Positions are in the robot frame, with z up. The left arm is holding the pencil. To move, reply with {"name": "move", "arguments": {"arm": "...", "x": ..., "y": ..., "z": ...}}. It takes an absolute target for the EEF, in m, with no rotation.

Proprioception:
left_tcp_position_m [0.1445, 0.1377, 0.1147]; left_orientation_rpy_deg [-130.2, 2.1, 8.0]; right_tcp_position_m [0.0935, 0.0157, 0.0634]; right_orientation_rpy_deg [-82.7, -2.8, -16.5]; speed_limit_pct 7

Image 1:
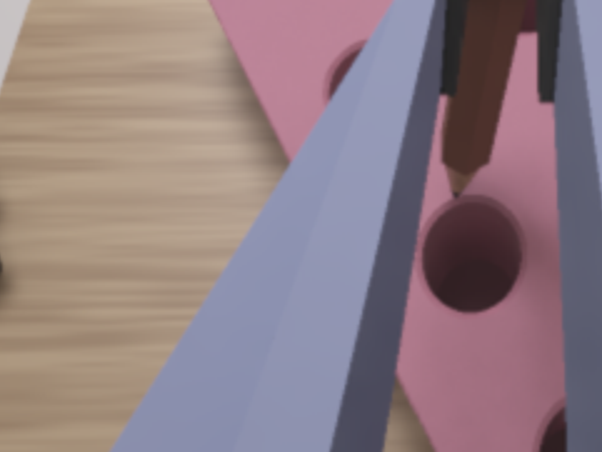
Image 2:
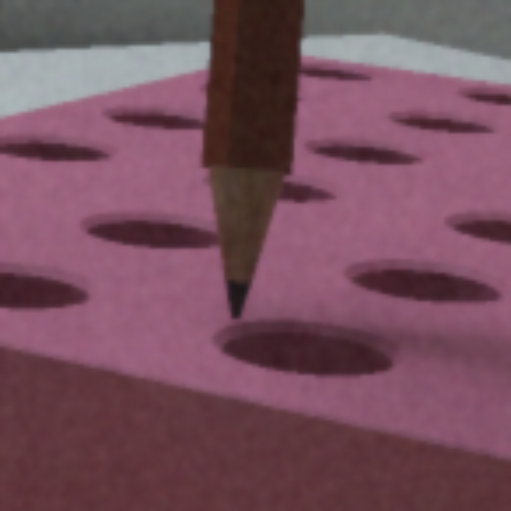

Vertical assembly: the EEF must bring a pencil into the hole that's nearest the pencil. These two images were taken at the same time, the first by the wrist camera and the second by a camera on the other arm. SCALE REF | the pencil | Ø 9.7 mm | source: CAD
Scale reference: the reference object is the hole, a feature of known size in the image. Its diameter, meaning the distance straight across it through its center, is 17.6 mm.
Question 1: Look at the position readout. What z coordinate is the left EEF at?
0.1147 m
